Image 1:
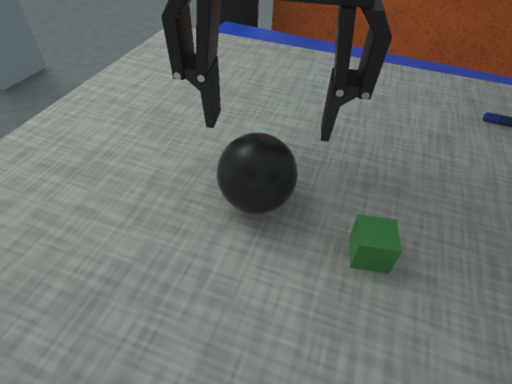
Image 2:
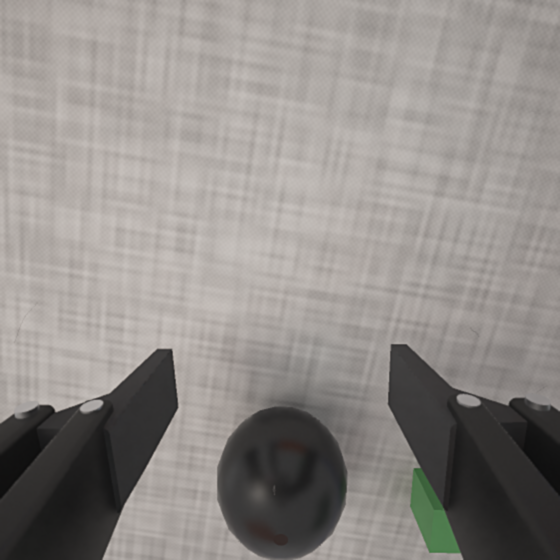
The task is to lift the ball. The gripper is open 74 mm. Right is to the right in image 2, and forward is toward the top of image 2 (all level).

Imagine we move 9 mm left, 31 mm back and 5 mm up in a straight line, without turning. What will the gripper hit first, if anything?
Nothing
